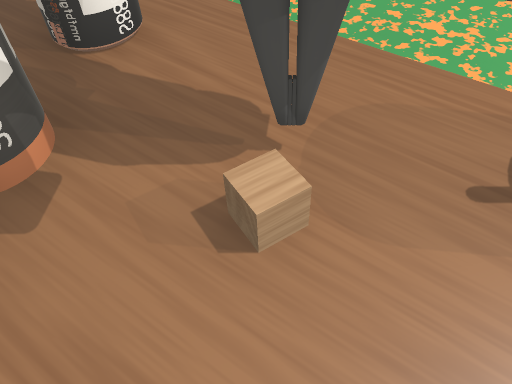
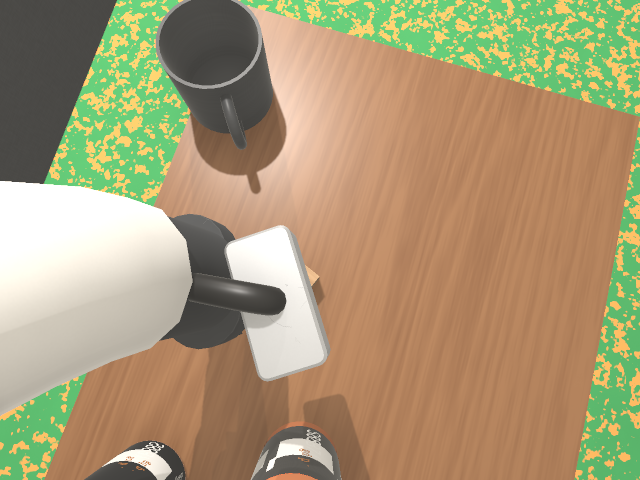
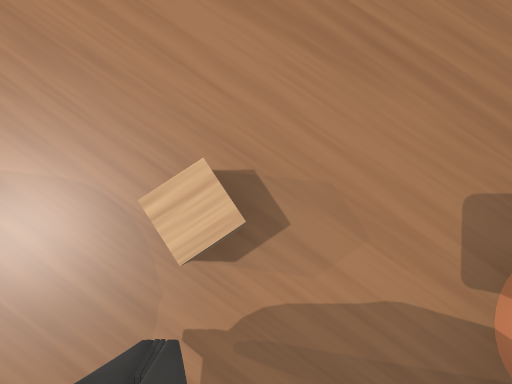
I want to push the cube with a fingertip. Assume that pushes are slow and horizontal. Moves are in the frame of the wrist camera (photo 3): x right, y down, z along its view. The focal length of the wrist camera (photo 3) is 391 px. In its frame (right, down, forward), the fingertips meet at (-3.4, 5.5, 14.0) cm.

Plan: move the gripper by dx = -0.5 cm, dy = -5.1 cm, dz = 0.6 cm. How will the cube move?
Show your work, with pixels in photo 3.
The push goes from (160, 345) to (151, 201).
In photo 3, it goes mostly up.
The center of mass is at (197, 213).
The push's line passes left of the center of mass.
Pushing up, left of the center of mass, turns it clockwise.
Answer: It slides, and turns clockwise by about 20° (seen from above).
